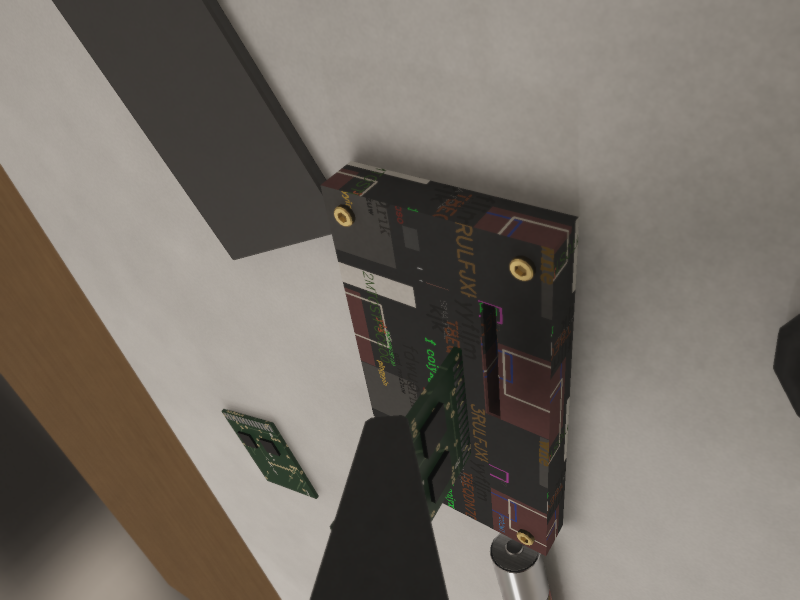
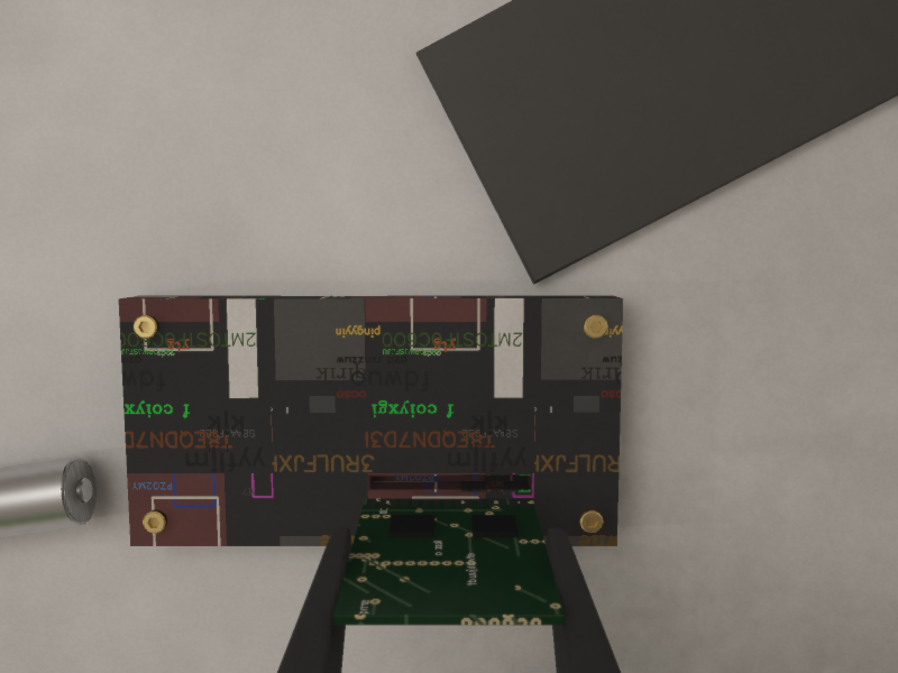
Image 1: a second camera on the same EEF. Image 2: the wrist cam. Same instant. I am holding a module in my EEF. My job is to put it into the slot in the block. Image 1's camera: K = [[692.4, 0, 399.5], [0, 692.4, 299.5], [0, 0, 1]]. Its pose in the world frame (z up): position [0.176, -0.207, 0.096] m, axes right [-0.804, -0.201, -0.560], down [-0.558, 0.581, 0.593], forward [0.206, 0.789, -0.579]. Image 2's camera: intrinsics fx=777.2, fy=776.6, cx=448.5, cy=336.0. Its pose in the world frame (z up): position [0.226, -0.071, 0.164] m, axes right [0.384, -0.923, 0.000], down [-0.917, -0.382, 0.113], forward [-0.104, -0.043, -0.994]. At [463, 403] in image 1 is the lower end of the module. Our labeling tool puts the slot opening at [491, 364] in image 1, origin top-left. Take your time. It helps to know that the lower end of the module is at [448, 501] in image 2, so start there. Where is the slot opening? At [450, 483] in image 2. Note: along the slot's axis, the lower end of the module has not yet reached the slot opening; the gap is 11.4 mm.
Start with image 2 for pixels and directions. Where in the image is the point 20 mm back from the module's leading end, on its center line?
[448, 550]

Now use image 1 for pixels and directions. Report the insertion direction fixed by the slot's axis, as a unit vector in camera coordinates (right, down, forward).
[0.56, -0.59, 0.58]

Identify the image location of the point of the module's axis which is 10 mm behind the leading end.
[440, 440]

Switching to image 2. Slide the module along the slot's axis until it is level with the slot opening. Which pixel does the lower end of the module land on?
[448, 483]

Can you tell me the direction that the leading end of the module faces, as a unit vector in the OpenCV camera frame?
[0.00, -0.19, 0.98]

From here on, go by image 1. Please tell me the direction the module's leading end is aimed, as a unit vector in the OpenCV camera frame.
[0.50, -0.61, 0.62]

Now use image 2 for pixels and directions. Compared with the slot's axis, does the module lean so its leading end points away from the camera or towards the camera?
towards

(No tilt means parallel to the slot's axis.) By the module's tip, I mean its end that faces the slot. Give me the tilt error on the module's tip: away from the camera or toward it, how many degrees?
Toward the camera, 4°

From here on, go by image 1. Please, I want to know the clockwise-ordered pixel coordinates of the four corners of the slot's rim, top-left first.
[481, 303], [494, 307], [499, 417], [488, 413]

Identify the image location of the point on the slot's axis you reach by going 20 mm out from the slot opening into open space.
[440, 432]

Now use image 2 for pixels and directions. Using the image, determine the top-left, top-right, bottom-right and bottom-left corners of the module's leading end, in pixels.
[365, 497], [532, 497], [532, 505], [365, 505]

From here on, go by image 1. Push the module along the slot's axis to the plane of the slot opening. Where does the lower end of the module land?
[491, 365]

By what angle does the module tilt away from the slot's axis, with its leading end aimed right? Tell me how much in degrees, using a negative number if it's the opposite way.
-4

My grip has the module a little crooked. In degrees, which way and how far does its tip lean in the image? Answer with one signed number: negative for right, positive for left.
4°
